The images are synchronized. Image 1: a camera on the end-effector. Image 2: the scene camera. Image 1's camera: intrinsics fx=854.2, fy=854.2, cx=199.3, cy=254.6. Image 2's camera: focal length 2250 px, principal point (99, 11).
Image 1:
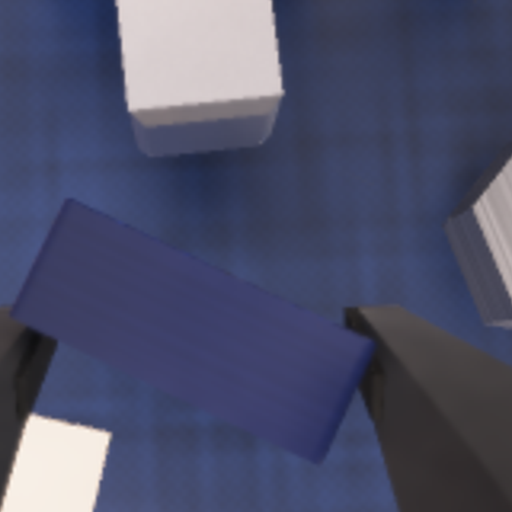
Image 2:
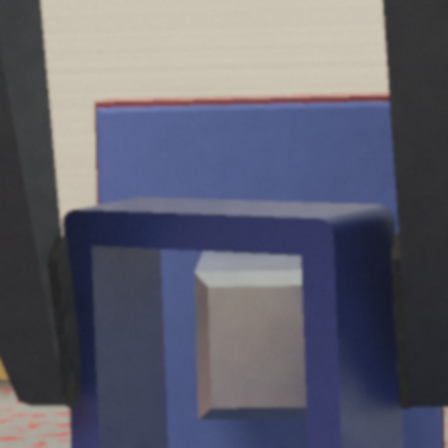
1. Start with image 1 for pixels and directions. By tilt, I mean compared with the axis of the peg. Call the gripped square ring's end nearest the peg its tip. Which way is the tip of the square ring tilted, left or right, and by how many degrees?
Right, 32 degrees
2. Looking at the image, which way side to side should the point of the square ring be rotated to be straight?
Left
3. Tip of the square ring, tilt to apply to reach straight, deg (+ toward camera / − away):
-2°
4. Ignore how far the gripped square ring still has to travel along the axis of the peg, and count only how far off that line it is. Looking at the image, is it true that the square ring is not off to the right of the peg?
Yes
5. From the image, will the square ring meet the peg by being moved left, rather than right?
No
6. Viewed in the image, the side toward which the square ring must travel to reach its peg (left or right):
Right
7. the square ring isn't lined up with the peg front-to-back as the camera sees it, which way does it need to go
back, away from the camera
